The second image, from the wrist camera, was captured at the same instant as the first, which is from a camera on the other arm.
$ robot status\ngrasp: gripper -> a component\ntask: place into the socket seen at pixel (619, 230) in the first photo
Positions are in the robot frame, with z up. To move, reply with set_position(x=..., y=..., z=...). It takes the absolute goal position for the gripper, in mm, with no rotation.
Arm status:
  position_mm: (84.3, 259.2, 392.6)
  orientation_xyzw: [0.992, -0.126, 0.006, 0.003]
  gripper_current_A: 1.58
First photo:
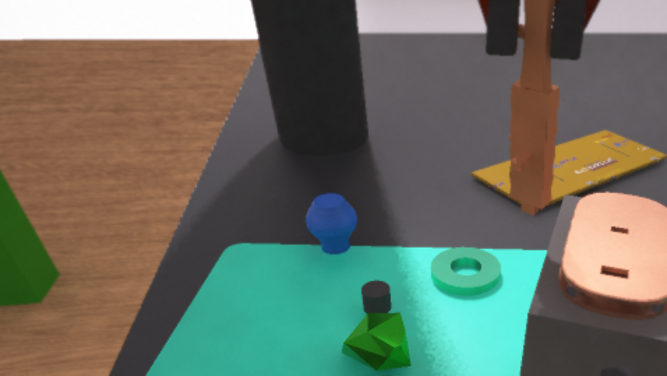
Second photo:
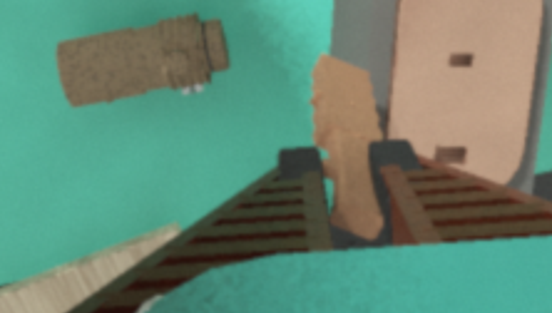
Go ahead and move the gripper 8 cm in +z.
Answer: set_position(x=84.3, y=259.2, z=472.6)

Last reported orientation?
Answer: [0.992, -0.126, 0.006, 0.003]

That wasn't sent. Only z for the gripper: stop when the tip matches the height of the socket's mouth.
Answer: set_position(x=84.3, y=259.2, z=390.1)
